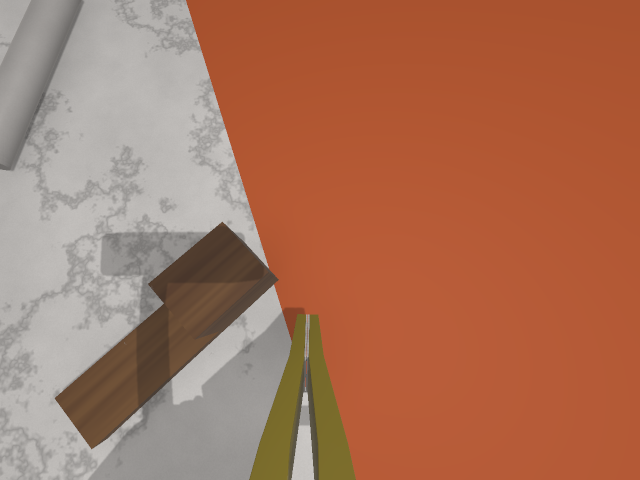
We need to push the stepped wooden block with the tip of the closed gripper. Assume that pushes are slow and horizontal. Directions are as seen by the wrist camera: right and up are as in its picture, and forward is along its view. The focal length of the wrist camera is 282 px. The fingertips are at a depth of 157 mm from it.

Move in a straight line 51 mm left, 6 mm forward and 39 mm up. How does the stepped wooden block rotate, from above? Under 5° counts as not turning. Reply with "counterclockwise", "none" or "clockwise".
counterclockwise

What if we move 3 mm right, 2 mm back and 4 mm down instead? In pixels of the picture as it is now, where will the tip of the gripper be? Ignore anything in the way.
(312, 340)
